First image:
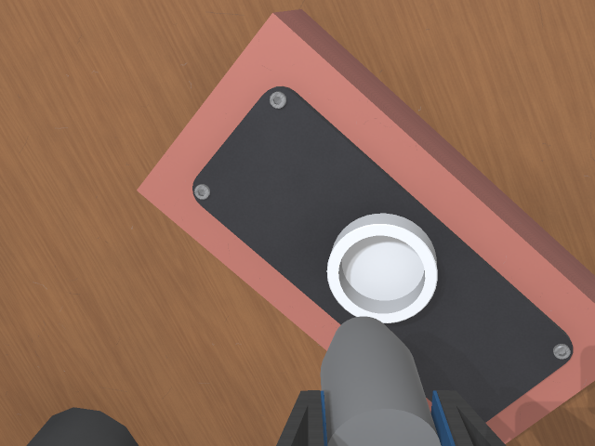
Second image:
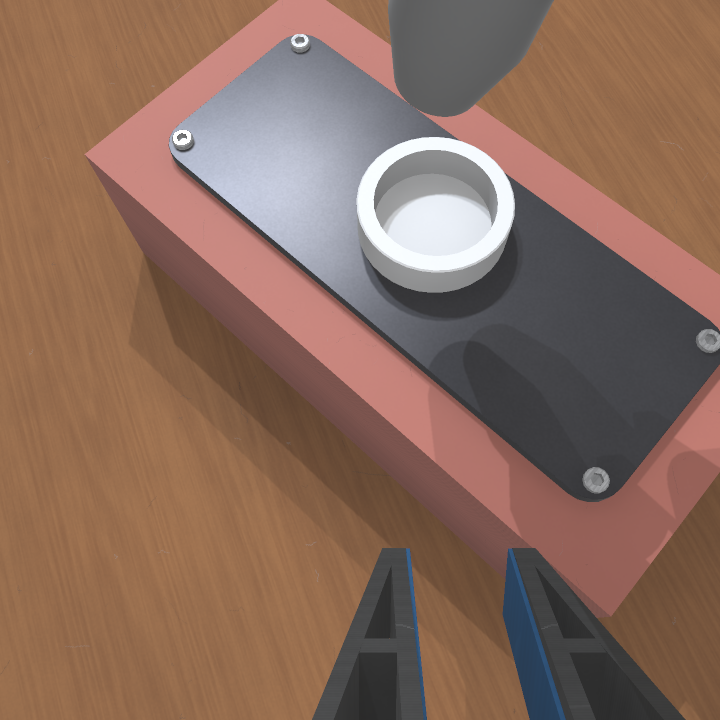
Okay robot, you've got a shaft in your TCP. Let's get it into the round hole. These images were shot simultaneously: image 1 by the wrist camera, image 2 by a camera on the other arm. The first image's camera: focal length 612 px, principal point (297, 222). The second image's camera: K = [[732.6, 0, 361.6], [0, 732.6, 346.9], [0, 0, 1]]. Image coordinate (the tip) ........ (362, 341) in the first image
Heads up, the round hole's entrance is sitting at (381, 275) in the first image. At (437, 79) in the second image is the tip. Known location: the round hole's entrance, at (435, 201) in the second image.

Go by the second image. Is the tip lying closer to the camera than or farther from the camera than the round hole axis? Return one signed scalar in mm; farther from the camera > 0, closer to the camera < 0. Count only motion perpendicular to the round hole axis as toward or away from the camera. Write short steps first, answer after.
The second image: tip at (437, 79), round hole at (435, 201)
The first image: tip at (362, 341), round hole at (381, 275)
Let g be the gap along the axis, d the offset away from the second image's camera, and s the offset to the right in the second image
s ≈ -3.0 mm
In the second image it looks 23.2 mm out along the axis: 0.55 g + 0.84 d + 0.01 s = 23.2
In the first image it looks 20.5 mm out along the axis: 0.43 g - 0.9 d + 0.03 s = 20.5
Solving: g = 44.6 mm, d = -1.6 mm
=> -1.6
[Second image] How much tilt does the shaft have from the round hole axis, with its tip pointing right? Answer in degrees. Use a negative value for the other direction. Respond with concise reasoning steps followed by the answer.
Tip at (437, 79)
10 mm back along its center line: (451, 42)
If it were straight, that would be at (441, 41)
The difference has a component of 9.8 px right
At about 5.44 px/mm, that's 9.8 / 5.44 = 1.8 mm
Its back end leans asin(1.8 / 10) = 10° that way, so its tip points left
=> -10
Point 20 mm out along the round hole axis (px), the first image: (378, 300)
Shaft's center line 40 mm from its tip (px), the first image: (378, 431)
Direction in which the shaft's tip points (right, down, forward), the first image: [0.00, -0.35, 0.94]
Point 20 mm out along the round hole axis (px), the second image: (442, 152)
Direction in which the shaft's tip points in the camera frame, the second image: [-0.17, 0.35, 0.92]
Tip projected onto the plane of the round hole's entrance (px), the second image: (423, 205)
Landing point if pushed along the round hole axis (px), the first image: (372, 278)
